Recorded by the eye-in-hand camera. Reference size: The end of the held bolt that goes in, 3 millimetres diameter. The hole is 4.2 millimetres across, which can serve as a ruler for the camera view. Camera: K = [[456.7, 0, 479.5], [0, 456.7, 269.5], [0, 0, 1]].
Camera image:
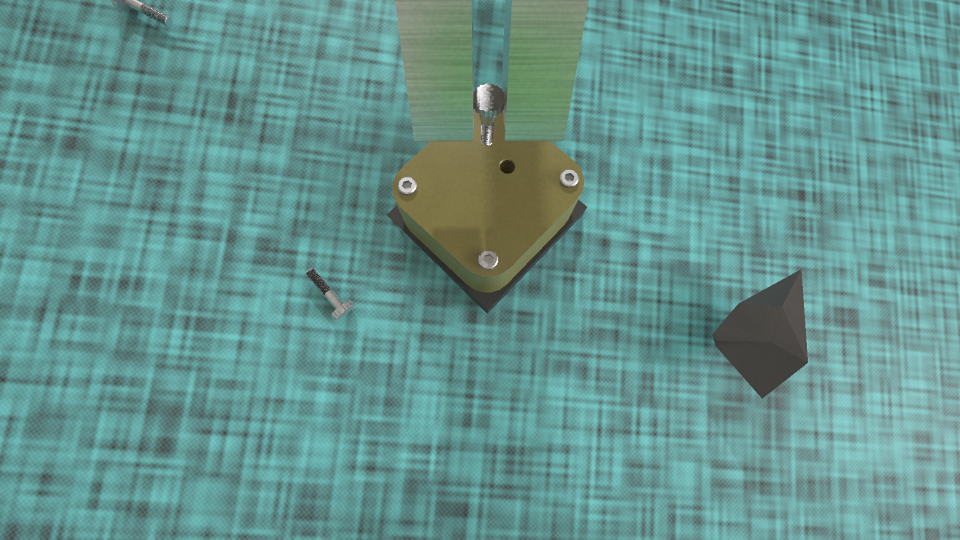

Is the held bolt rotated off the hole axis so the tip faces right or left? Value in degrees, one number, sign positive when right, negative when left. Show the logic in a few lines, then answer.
Tip at [486, 141]
10 mm back along its center line: [488, 115]
If it were straight, that would be at [487, 117]
The difference has a component of 0.7 px right
At about 4.42 px/mm, that's 0.7 / 4.42 = 0.2 mm
Its back end leans asin(0.2 / 10) = 1° that way, so its tip points left
Answer: -1
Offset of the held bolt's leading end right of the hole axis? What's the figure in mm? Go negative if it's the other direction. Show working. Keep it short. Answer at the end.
Tip at [486, 141], hole at [507, 166]
Gap along the axis ≈ 14.6 mm
Pushed straight in, it lands at [485, 169]
Its miss has a component of 21.2 px left
Scale that way ≈ 3.59 px/mm
Offset = 21.2 / 3.59 = 5.9 mm
Answer: -5.9
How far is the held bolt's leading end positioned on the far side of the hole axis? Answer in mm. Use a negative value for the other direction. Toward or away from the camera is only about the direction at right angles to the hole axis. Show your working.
Tip at [486, 141], hole at [507, 166]
Gap along the axis ≈ 14.6 mm
Pushed straight in, it lands at [485, 169]
Its miss has a component of 4.3 px toward the camera
Scale that way ≈ 3.25 px/mm
Offset = 4.3 / 3.25 = 1.3 mm
Answer: -1.3
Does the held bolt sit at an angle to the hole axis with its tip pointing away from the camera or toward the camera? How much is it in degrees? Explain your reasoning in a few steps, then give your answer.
If it were straight, the held bolt would be seen about 31° from end-on
It's seen about 33° from end-on
Its back end leans 33 - 31 = 2° away from the camera, so its tip points toward the camera
Answer: Toward, 2°
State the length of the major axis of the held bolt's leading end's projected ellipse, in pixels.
12 px
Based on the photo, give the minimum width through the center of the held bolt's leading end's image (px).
10 px
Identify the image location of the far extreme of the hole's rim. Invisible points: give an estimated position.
[507, 159]
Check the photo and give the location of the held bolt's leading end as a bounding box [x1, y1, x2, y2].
[480, 135, 492, 146]
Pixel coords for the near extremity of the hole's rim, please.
[506, 173]
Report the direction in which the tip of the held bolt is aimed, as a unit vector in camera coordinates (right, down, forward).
[-0.02, 0.30, 0.95]
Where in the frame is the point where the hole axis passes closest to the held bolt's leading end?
[510, 137]
